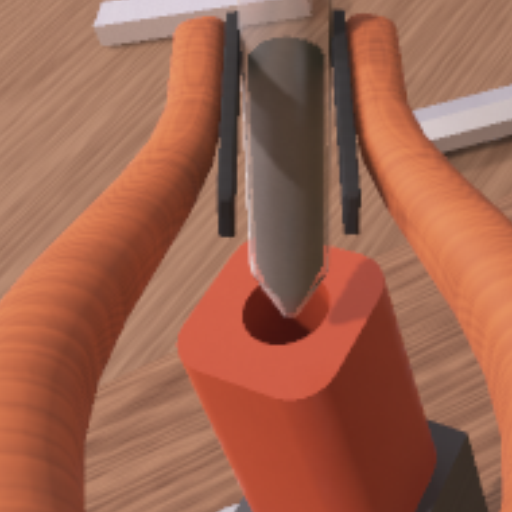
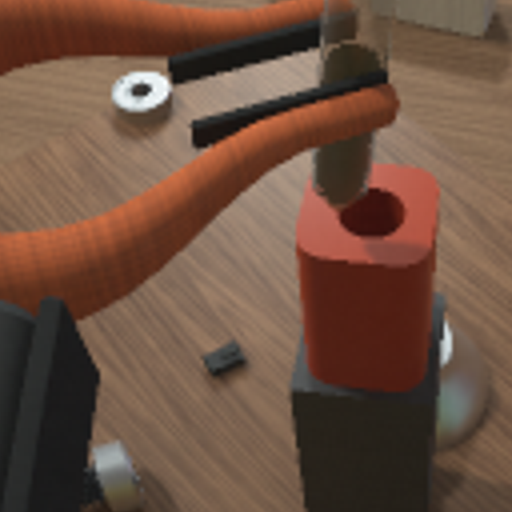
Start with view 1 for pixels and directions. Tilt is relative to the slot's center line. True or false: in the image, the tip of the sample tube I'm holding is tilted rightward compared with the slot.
False

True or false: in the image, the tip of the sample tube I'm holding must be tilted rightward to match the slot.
True

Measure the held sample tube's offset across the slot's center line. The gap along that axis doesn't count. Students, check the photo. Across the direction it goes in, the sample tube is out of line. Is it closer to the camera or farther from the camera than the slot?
Closer
